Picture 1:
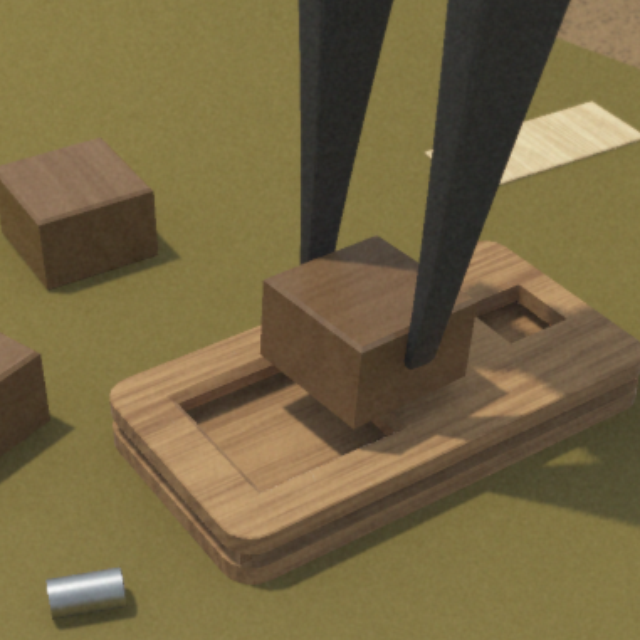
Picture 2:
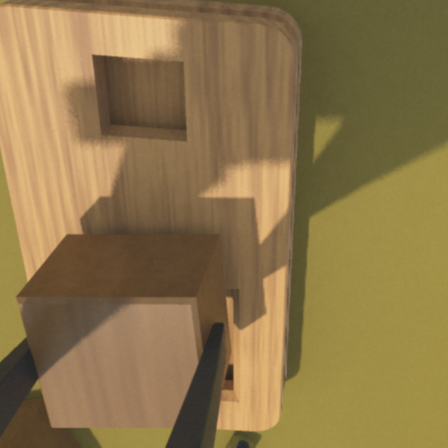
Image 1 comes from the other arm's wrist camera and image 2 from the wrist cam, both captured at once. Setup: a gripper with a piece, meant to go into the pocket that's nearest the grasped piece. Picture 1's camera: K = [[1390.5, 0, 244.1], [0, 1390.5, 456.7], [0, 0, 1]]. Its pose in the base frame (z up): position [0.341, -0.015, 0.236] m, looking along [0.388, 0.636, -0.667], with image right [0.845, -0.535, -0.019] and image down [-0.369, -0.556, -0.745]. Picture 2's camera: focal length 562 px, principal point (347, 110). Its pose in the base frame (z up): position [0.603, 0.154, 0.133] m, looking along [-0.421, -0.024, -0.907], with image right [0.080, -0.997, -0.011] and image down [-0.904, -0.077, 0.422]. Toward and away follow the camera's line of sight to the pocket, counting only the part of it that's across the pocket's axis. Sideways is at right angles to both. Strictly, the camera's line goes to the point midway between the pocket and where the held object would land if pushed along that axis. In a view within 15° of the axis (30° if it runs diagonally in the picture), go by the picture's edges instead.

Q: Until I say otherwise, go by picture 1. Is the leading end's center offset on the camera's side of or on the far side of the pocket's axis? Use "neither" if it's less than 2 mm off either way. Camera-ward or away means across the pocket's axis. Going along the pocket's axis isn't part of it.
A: far side

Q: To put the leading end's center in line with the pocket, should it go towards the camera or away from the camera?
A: towards

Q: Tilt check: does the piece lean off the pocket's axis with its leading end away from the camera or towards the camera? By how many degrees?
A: towards, 2 degrees

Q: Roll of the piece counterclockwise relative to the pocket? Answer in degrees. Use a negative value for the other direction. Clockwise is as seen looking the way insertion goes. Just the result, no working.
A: 5

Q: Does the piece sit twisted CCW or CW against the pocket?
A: It sits twisted 5° CCW.
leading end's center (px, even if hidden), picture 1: (361, 368)
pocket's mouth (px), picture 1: (285, 411)
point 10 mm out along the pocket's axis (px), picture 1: (285, 378)
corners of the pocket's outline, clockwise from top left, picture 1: (177, 397), (305, 345), (395, 425), (261, 485)
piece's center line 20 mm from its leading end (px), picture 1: (368, 298)
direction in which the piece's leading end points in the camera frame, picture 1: [-0.03, 0.76, 0.65]
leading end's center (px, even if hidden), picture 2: (154, 293)
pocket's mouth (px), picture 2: (161, 343)
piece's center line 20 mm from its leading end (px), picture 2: (123, 358)
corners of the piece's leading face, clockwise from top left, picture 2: (73, 235), (216, 235), (228, 346), (97, 345)
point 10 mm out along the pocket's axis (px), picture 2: (148, 376)
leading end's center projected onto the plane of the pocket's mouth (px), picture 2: (159, 281)
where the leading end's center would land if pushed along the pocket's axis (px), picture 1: (361, 381)

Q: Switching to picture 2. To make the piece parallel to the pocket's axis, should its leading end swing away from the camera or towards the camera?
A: towards
